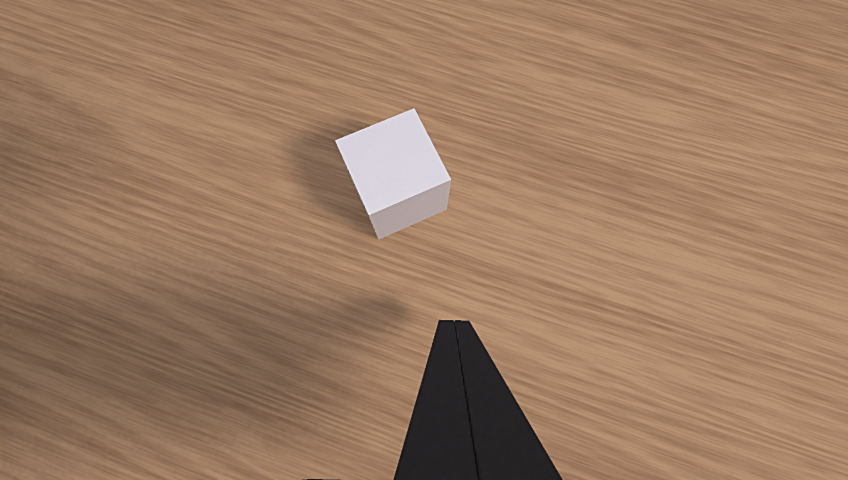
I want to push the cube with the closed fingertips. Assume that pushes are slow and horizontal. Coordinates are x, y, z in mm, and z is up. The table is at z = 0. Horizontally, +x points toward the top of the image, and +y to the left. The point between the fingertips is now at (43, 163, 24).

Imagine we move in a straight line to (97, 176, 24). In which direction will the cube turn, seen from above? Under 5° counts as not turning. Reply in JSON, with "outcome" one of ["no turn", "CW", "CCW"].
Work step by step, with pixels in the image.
The push goes from (453, 329) to (418, 191).
In the image, it goes mostly up.
The center of mass is at (395, 177). Projected to the push's height, it's at (394, 170).
The push's line passes right of the center of mass.
Pushing up, right of the center of mass, turns it counterclockwise.
Answer: {"outcome": "CCW"}

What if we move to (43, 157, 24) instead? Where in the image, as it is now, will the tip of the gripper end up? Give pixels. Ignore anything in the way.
(470, 329)

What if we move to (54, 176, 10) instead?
(419, 303)

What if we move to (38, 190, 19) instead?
(378, 343)

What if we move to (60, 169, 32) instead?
(437, 280)

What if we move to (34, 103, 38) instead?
(644, 357)
